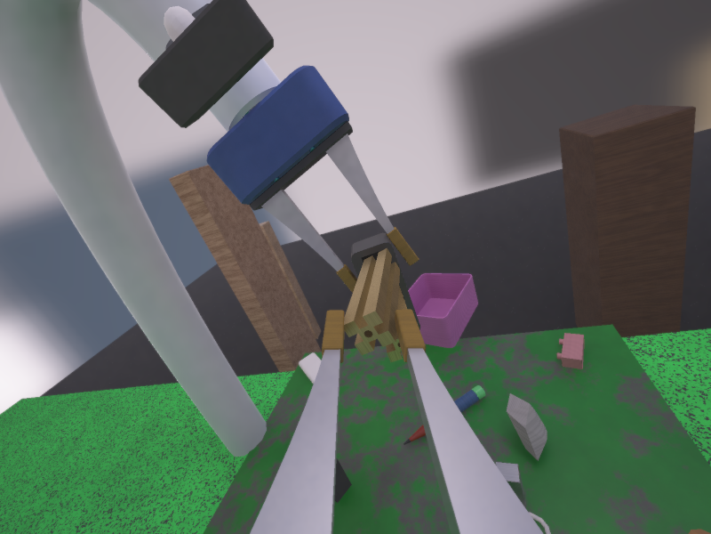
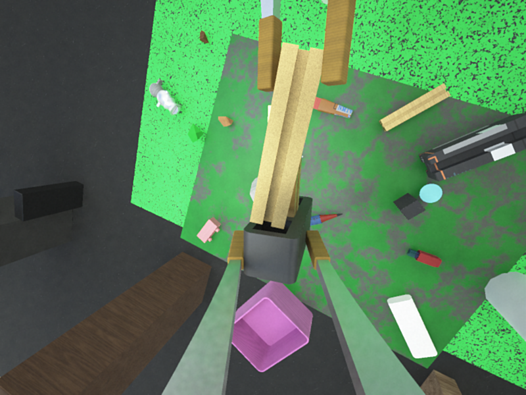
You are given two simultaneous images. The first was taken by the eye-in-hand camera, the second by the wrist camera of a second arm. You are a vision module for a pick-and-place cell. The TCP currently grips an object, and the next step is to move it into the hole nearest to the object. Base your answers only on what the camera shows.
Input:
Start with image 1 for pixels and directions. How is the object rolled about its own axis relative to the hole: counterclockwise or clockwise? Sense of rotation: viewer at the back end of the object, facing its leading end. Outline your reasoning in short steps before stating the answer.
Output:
Across its leading end, its midline runs from (370, 270) to (393, 258)
Matched to the hole, that would run from (369, 268) to (394, 261)
So it's rolled about 11° counterclockwise
So: Counterclockwise

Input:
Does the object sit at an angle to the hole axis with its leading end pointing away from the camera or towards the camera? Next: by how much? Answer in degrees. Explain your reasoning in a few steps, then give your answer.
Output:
Leading end at (382, 264)
50 mm back along its center line: (375, 295)
If it were straight, that would be at (388, 292)
The difference has a component of 1.3 px away from the camera
At about 1.48 px/mm, that's 1.3 / 1.48 = 0.9 mm
Its back end leans asin(0.9 / 50) = 1° that way, so its leading end points towards the camera
So: 1 deg towards

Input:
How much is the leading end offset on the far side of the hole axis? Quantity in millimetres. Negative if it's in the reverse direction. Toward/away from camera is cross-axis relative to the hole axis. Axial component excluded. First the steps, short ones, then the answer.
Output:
Image 1: leading end at (382, 264), hole at (378, 264)
Image 2: leading end at (268, 218), hole at (273, 224)
Let g be the gap along the axis, d the offset away from image 1's camera, and s the offset to the right in image 1
s ≈ 3.1 mm
In image 1 it looks 0.5 mm out along the axis: 0.34 g + 0.94 d - 0.02 s = 0.5
In image 2 it looks 3.8 mm out along the axis: 0.92 g + 0.38 d + 0.14 s = 3.8
Solving: g = 4.0 mm, d = -0.9 mm
So: -0.9

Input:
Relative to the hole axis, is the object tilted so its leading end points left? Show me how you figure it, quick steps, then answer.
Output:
Leading end at (382, 264)
50 mm back along its center line: (375, 295)
If it were straight, that would be at (388, 292)
The difference has a component of 13.5 px left
At about 1.63 px/mm, that's 13.5 / 1.63 = 8.3 mm
Its back end leans asin(8.3 / 50) = 10° that way, so its leading end points right
So: No

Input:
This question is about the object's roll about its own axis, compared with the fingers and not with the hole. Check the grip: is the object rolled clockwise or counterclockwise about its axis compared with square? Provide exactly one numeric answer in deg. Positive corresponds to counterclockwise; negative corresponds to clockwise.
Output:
32

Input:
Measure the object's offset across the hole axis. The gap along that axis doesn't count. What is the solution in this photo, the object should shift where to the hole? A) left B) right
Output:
A
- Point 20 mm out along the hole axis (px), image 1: (380, 274)
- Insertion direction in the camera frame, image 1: [0.00, -0.34, 0.94]
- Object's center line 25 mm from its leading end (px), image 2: (276, 179)
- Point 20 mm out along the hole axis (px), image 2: (274, 193)
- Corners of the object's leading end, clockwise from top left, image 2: (254, 208), (284, 215), (283, 229), (249, 221)
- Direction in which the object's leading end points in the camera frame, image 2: [-0.18, 0.92, 0.34]
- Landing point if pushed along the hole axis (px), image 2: (268, 224)
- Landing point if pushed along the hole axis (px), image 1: (381, 262)

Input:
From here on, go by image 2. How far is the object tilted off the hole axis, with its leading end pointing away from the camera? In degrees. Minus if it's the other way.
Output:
3

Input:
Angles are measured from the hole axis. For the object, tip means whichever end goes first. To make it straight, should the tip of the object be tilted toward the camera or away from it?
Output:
The tip should be tilted 3° toward the camera.
